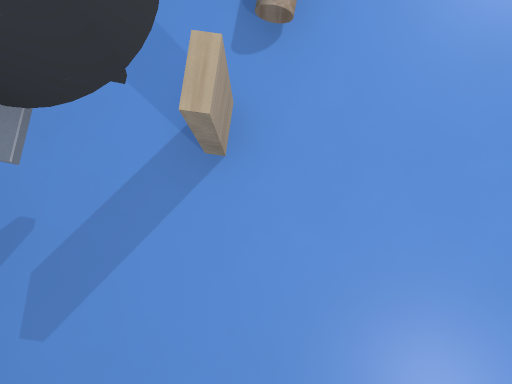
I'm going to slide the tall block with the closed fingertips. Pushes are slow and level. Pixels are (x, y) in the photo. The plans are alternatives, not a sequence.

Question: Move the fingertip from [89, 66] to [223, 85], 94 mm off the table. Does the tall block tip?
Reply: Yes

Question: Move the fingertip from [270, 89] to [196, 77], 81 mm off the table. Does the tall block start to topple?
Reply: Yes

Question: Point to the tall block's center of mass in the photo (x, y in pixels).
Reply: [211, 105]
